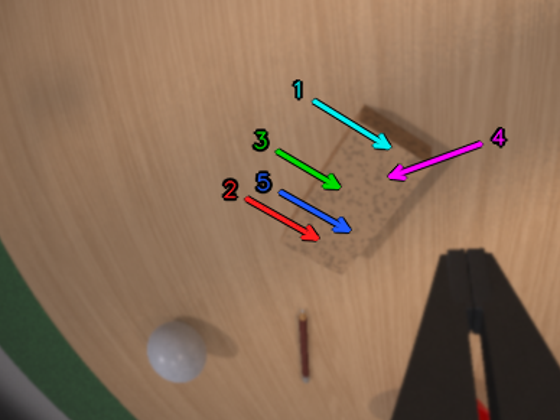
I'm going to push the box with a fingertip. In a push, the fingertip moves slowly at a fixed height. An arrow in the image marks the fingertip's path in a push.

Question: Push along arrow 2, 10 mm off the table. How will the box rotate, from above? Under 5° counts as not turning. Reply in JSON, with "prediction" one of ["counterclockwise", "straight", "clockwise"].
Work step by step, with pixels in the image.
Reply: The push goes from (247, 199) to (316, 237).
In the image, it goes mostly right.
The center of mass is at (351, 197). Projected to the push's height, it's at (352, 193).
The push's line passes below the center of mass.
Pushing right, below the center of mass, turns it counterclockwise.
Answer: {"prediction": "counterclockwise"}
